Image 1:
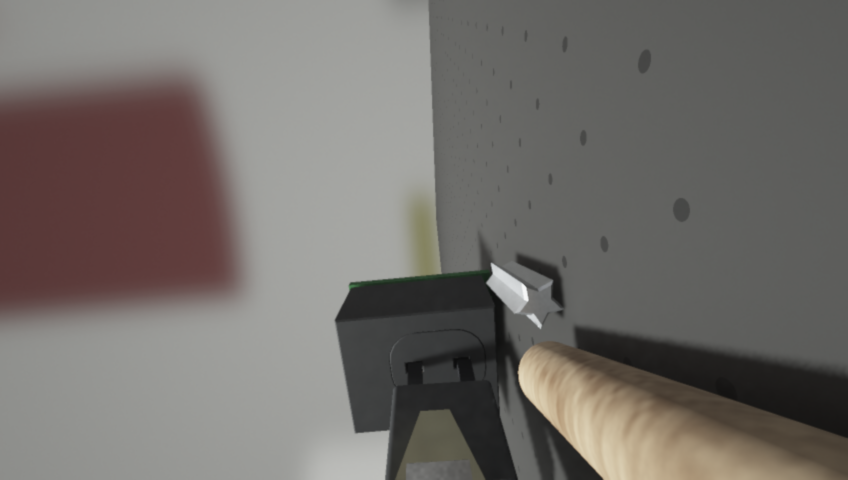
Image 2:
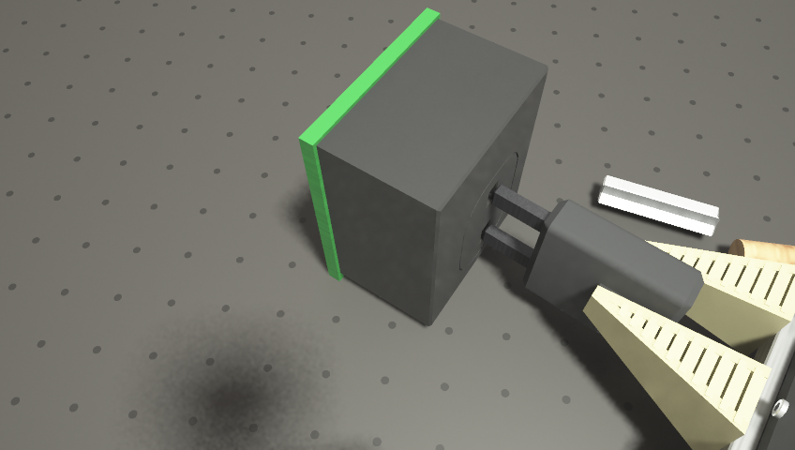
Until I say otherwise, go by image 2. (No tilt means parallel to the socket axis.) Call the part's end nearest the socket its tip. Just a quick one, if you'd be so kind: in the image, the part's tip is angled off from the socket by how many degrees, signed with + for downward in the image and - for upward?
-3°
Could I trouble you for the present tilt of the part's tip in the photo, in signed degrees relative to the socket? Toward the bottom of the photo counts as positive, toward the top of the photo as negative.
-3°
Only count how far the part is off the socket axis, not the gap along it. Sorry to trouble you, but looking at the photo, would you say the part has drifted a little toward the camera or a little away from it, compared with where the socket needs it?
away
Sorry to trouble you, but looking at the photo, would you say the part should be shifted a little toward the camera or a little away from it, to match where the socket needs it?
toward
